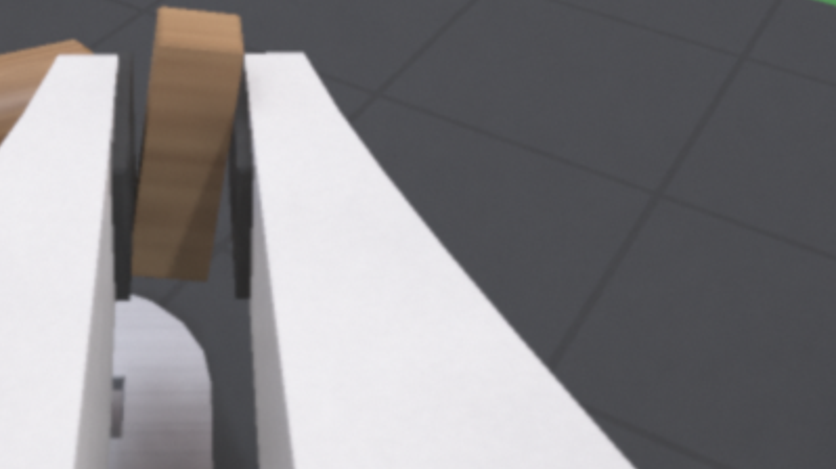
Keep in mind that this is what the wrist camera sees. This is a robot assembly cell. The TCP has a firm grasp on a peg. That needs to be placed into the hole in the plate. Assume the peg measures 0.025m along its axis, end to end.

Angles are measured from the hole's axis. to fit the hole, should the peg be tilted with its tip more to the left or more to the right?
right
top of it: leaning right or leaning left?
right
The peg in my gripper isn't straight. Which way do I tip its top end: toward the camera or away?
Toward the camera.
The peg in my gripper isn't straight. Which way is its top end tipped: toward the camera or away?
Away from the camera.
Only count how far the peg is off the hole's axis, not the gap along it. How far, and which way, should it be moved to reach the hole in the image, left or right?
8 mm left
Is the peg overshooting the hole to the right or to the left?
right
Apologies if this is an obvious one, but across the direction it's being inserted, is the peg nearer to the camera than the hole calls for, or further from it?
further
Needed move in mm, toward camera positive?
6 mm
